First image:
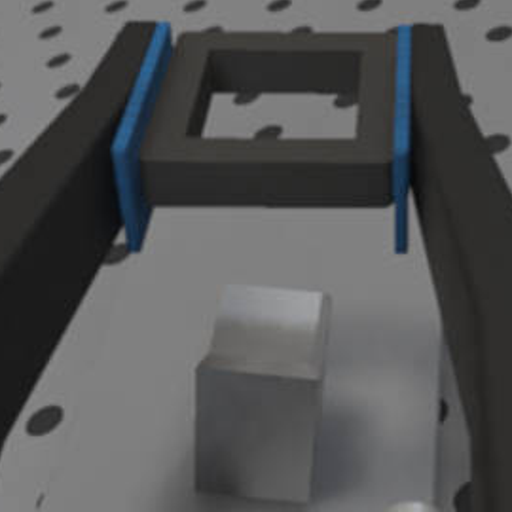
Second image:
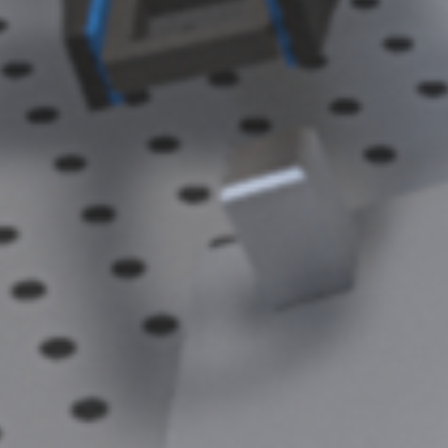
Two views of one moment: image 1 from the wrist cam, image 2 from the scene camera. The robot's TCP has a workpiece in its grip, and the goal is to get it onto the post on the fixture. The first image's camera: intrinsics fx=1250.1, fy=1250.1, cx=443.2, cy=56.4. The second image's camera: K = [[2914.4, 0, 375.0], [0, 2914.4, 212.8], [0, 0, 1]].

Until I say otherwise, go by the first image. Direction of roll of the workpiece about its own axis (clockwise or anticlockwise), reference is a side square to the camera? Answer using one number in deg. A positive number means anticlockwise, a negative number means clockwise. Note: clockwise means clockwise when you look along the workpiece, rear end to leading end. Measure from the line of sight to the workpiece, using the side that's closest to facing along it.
-7.6
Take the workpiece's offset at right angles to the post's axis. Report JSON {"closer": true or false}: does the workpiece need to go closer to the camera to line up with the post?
{"closer": true}
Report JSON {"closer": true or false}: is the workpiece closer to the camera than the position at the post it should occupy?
{"closer": false}
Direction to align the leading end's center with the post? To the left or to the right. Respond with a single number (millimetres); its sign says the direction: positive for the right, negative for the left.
-0.5
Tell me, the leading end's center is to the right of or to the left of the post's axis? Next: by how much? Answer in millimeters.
right, 0.5 mm
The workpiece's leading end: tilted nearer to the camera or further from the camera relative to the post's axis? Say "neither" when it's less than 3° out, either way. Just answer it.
neither
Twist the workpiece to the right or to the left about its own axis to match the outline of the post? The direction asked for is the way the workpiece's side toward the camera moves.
left
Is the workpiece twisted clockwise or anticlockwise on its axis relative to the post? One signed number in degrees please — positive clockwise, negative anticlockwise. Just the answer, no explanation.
-2.4
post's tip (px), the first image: (267, 322)
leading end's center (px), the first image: (281, 137)
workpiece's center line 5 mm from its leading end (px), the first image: (279, 103)
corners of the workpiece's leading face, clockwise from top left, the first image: (183, 74), (399, 76), (394, 210), (142, 209)
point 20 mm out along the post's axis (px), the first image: (273, 206)
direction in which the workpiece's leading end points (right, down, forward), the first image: [-0.02, 0.85, 0.52]
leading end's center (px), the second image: (201, 35)
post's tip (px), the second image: (264, 157)
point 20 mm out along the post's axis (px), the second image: (222, 65)
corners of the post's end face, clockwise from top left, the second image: (232, 147), (302, 127), (296, 168), (225, 188)
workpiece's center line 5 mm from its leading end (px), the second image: (192, 10)
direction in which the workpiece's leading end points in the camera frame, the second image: [0.25, 0.81, 0.53]
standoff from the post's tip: 28.5 mm
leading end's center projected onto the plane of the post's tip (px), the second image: (262, 168)
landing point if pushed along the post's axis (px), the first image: (271, 304)
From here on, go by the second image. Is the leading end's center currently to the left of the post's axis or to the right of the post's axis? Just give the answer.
left
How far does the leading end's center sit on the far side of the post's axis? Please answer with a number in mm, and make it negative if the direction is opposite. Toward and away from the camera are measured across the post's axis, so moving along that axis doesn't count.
-3.2
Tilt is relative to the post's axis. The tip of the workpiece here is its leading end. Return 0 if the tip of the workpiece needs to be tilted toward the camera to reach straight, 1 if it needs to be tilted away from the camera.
0
